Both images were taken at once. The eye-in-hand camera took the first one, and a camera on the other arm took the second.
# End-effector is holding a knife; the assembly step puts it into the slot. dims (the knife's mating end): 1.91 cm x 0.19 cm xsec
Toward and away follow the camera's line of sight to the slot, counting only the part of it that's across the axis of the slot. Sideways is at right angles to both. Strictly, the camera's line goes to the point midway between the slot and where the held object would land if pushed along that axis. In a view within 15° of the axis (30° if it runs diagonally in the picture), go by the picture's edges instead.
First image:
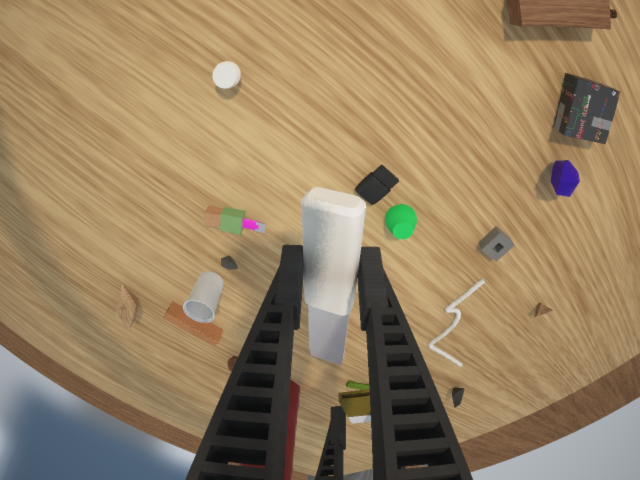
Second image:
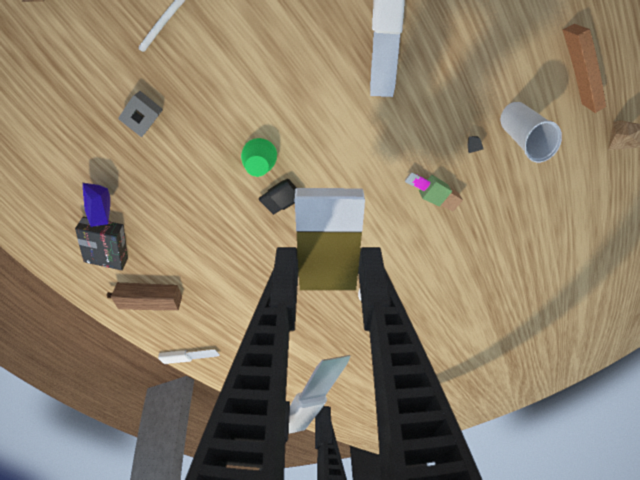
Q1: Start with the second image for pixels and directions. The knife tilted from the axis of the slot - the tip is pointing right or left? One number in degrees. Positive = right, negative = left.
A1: 16
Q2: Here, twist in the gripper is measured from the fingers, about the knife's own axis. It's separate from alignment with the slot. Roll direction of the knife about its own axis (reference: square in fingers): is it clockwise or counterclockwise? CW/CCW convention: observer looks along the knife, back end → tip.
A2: clockwise
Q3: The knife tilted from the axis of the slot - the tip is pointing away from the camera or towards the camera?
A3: away
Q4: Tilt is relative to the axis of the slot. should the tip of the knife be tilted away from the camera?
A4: no
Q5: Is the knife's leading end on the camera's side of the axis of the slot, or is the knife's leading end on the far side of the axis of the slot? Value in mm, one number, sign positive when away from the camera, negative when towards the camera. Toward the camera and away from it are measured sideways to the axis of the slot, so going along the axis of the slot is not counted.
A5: -2.2
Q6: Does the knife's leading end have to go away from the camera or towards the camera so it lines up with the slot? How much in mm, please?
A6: 2.2 mm away
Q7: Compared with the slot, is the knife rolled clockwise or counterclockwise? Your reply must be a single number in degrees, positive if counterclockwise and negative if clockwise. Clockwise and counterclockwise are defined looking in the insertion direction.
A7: -21
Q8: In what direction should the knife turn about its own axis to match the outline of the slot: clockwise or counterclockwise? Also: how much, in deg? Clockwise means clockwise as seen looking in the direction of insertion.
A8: 21 deg counterclockwise
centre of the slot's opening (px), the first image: [355, 395]
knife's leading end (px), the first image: [326, 359]
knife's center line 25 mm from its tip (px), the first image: [327, 335]
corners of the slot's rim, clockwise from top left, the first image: [341, 395], [370, 391], [370, 395], [341, 398]
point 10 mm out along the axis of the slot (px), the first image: [352, 389]
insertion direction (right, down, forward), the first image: [0.27, 0.75, 0.61]
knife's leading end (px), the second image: [336, 357]
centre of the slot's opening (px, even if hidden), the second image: [327, 284]
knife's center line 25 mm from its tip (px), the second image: [323, 379]
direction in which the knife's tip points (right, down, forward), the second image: [0.28, -0.76, -0.58]
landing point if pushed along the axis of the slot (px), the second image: [341, 288]
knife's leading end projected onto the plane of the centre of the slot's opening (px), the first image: [347, 399]
